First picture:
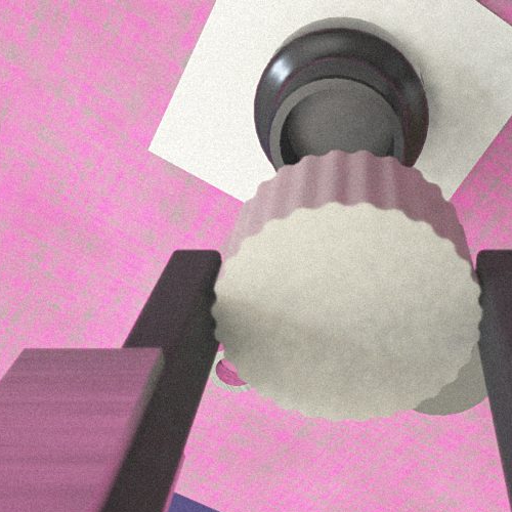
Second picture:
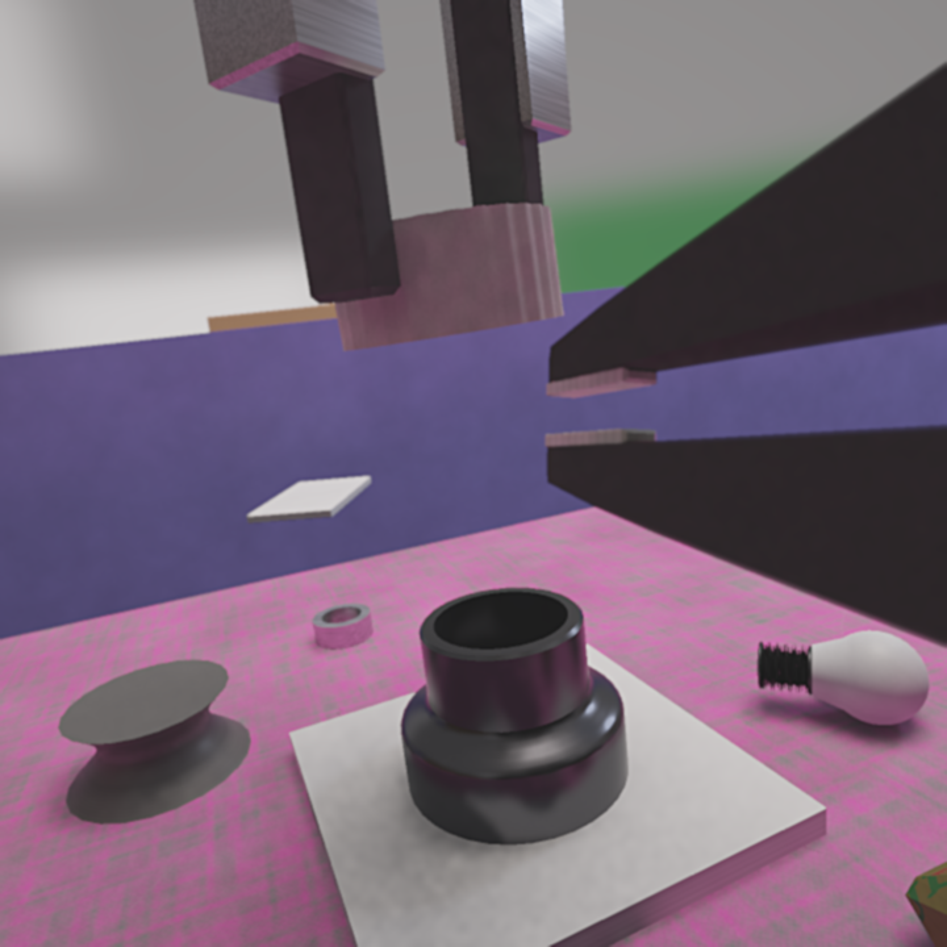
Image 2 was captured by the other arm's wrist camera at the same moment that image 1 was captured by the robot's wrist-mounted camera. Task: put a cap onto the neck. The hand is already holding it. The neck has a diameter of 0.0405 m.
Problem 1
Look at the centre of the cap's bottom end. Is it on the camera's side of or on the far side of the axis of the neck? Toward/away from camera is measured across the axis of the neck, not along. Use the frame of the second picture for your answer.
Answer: Camera's side
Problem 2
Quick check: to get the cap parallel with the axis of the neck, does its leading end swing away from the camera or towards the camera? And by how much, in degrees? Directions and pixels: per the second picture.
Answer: 0°
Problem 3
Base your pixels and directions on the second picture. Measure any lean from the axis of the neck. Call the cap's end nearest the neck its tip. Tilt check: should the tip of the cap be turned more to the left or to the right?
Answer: left
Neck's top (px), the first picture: [337, 147]
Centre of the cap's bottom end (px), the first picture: [349, 261]
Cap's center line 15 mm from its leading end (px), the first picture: [348, 303]
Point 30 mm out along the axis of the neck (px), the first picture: [330, 188]
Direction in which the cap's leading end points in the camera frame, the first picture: [-0.03, -0.57, 0.82]
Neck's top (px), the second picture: [500, 617]
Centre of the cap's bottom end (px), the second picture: [453, 332]
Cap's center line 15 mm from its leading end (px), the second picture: [442, 261]
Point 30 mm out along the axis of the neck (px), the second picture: [486, 499]
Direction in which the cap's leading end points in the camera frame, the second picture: [0.16, 0.96, 0.22]
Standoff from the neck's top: 69.3 mm
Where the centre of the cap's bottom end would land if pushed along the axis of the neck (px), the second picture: [488, 629]
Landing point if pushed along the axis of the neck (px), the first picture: [359, 144]
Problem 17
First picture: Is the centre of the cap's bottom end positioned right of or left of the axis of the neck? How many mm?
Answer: 6.3 mm right
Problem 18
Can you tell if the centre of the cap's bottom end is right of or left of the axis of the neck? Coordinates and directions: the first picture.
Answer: Right
